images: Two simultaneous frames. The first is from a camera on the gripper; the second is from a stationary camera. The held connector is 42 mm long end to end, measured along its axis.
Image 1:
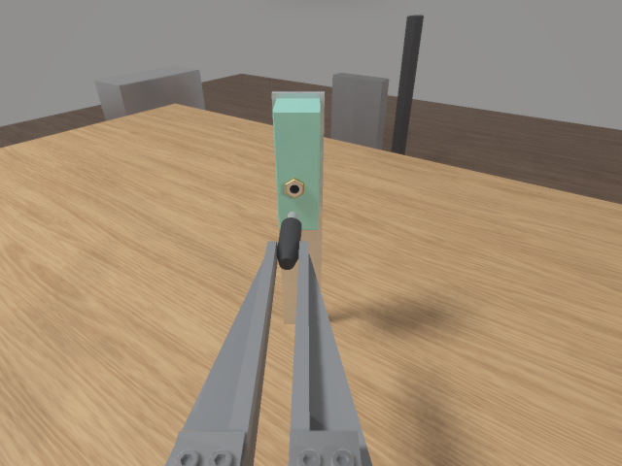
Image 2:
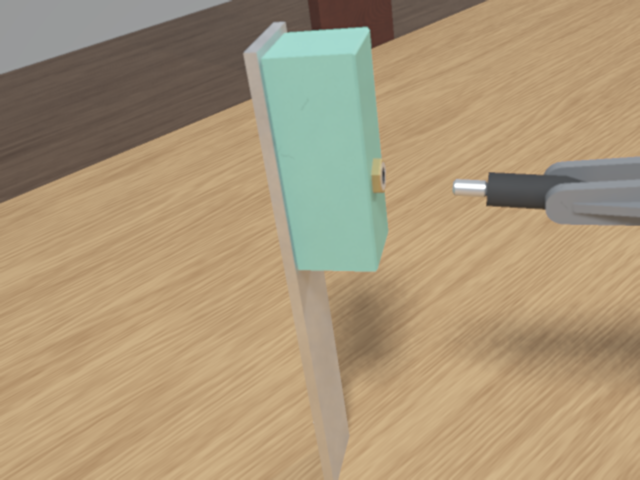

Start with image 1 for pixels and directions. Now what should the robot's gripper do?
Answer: Tilt the held connector's back end 3 deg closer to the camera, pivoting on its tip. Move the held connector 4 mm closer to the camera. Then guide it straight in.
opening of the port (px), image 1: [294, 189]
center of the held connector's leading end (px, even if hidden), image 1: [292, 214]
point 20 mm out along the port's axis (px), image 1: [292, 205]
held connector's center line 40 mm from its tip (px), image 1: [287, 261]
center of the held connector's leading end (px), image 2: [453, 187]
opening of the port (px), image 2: [383, 175]
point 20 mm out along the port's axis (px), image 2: [444, 175]
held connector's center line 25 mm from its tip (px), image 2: [532, 191]
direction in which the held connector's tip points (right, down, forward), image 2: [-0.97, -0.07, 0.25]
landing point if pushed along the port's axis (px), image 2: [384, 187]
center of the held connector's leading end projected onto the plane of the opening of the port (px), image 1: [294, 196]
